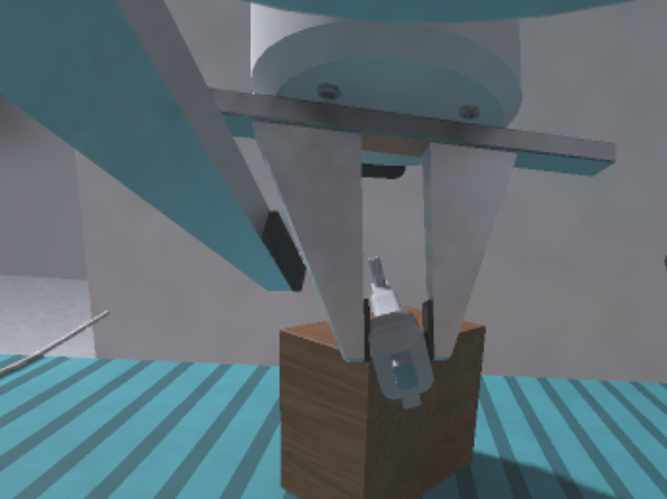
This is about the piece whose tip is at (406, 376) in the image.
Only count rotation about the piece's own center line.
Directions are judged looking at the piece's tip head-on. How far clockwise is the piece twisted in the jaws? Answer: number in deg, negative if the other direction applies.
-17
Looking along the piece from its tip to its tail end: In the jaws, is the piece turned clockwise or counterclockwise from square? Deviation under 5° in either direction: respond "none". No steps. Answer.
counterclockwise
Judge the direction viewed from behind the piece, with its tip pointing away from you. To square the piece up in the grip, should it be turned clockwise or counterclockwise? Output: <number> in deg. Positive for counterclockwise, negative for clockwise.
17
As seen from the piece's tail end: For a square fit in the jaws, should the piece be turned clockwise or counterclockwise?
counterclockwise
